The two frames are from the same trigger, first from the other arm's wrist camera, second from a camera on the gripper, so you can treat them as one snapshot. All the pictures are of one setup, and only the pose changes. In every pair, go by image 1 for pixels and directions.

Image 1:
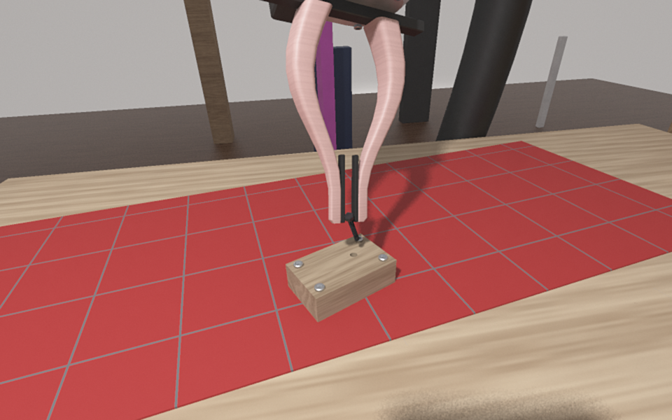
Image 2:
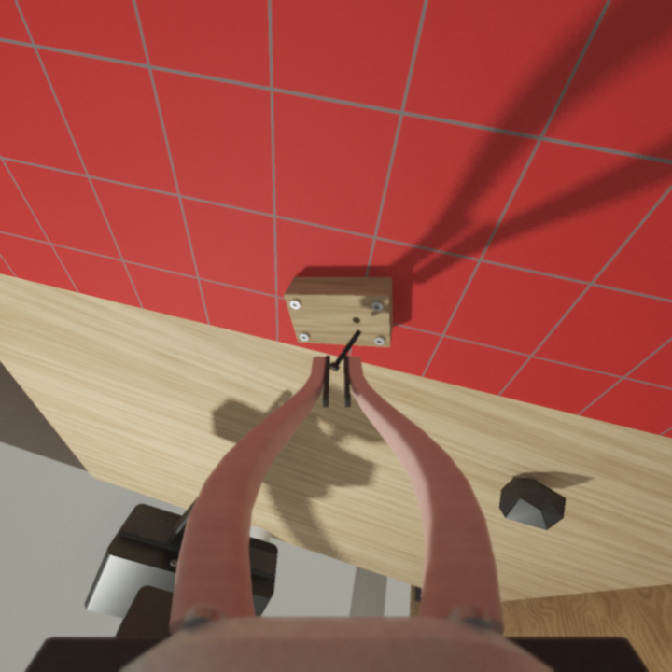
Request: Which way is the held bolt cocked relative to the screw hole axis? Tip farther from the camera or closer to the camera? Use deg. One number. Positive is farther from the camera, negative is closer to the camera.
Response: 23
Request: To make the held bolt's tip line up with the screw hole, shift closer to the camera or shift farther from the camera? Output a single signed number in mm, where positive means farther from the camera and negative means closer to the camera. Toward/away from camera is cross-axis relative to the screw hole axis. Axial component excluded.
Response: -3
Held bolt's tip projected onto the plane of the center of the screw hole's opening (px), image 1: [357, 252]
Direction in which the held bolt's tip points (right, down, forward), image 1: [0.24, 0.59, 0.77]

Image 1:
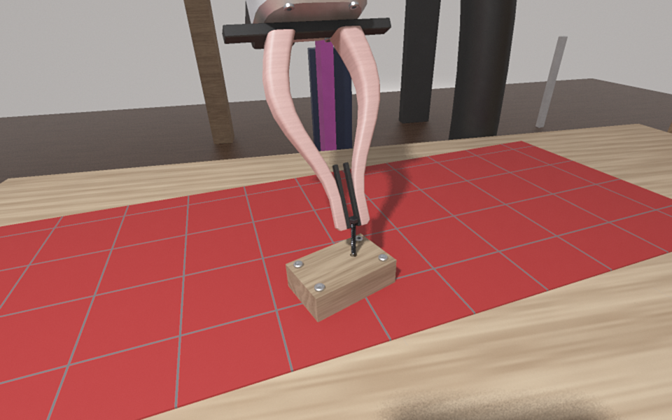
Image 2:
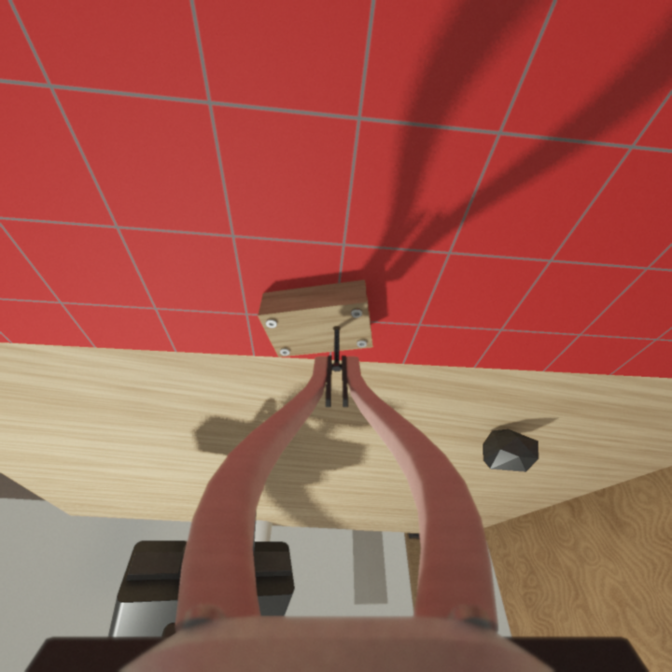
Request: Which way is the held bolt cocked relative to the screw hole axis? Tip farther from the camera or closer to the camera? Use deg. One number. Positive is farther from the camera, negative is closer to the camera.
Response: 0
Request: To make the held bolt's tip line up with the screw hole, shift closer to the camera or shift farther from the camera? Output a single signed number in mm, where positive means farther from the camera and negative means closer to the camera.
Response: 0
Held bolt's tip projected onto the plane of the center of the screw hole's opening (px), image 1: [353, 254]
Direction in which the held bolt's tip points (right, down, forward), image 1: [0.03, 0.87, 0.50]

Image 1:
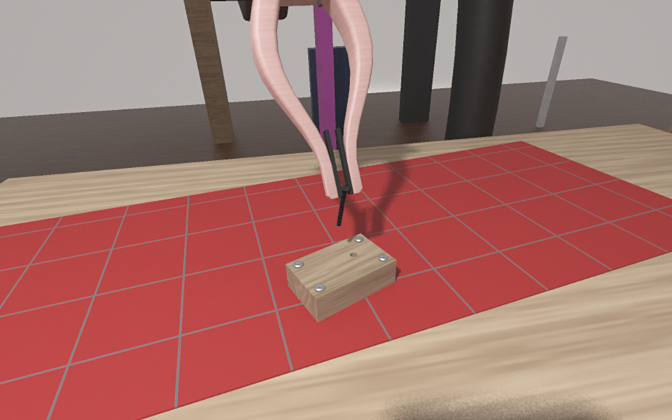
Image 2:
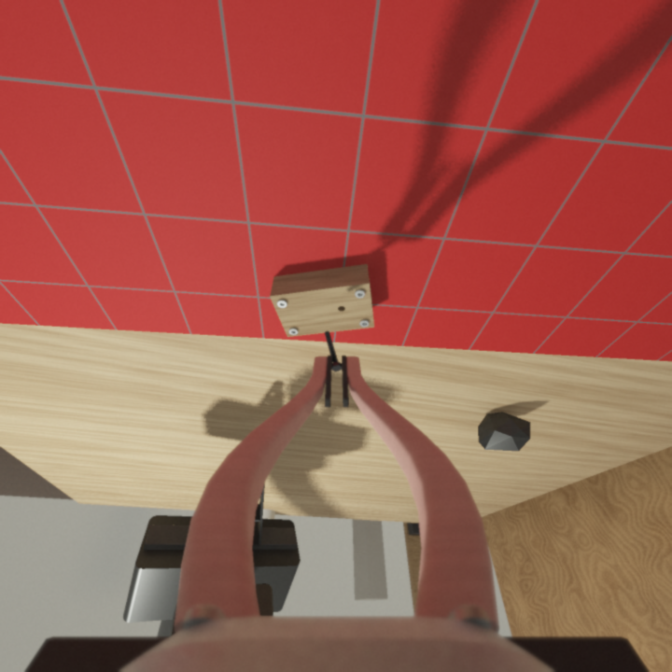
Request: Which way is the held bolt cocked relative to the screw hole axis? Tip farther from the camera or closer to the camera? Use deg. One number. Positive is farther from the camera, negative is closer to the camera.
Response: -8
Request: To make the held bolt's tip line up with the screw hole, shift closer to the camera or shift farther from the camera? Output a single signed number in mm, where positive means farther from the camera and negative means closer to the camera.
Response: 0
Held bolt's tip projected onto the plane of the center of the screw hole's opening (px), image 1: [339, 255]
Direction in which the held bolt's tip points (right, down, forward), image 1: [-0.15, 0.92, 0.36]

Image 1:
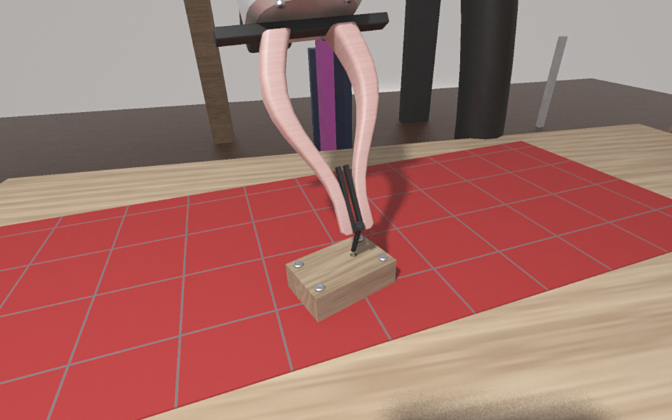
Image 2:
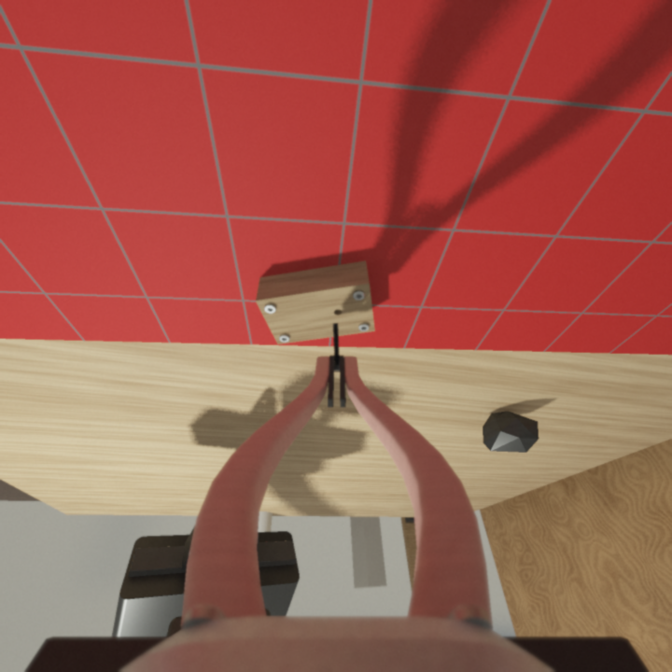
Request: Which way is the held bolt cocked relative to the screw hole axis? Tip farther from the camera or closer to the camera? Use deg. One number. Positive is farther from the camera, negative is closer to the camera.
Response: 18
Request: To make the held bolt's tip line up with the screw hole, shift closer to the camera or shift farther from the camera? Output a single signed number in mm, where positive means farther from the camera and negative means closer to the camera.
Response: 3
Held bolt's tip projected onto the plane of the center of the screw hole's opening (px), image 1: [353, 257]
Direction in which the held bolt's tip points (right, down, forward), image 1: [-0.12, 0.66, 0.74]

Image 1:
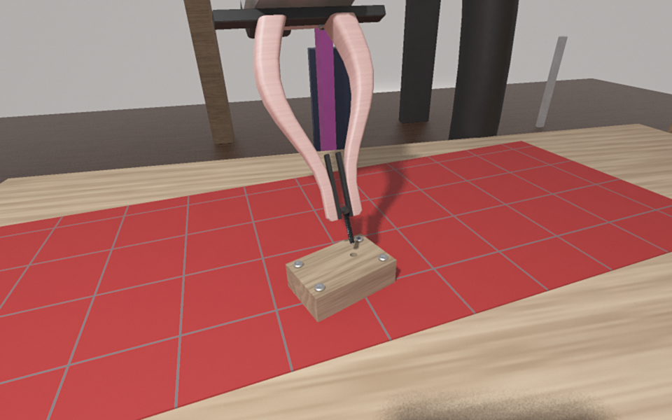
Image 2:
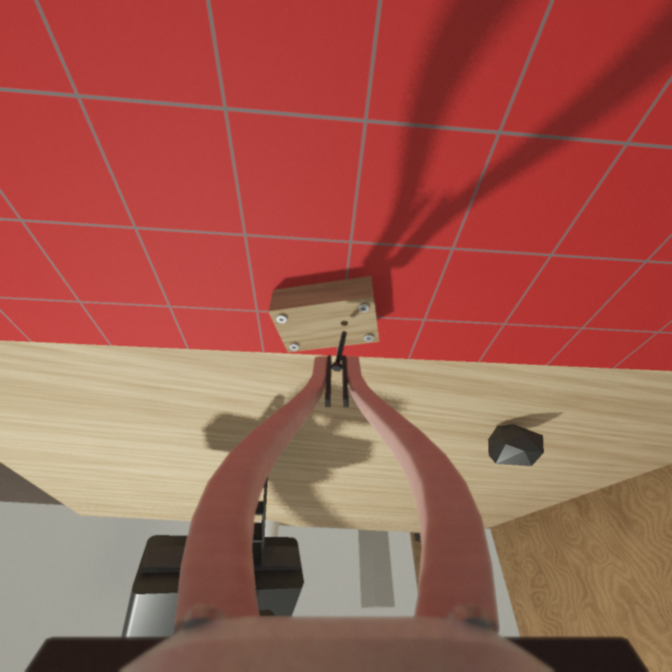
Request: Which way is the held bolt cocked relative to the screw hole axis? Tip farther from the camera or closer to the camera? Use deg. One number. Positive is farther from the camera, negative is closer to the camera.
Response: 2
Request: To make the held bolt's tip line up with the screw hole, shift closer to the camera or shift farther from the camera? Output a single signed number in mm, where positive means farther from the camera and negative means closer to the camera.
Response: -1
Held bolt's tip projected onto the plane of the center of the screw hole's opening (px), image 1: [352, 253]
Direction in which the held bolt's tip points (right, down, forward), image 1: [0.20, 0.84, 0.51]

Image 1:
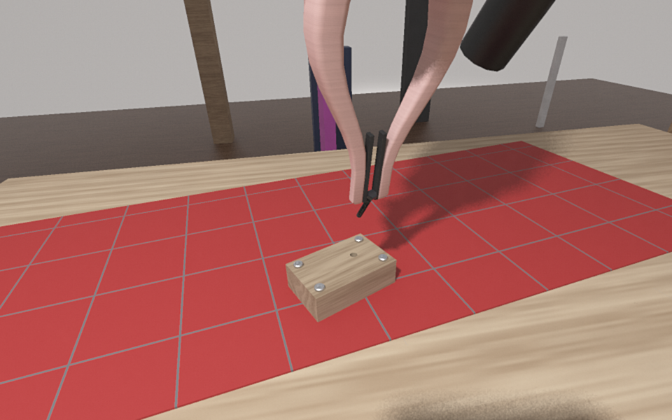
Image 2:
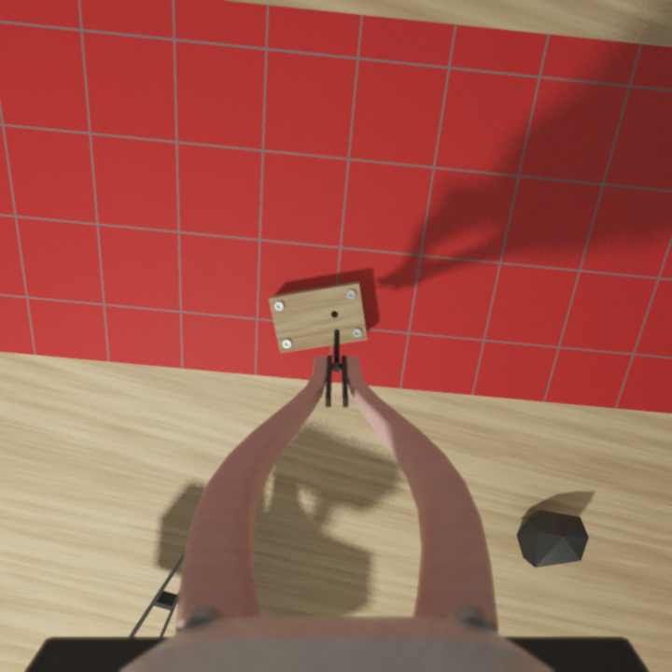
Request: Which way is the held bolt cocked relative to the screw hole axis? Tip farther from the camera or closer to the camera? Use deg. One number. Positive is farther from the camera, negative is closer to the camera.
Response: 32
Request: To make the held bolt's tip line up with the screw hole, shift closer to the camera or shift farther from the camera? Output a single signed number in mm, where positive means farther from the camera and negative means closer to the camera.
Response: 2
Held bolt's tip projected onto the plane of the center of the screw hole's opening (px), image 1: [358, 257]
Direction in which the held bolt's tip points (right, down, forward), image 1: [-0.22, 0.46, 0.86]
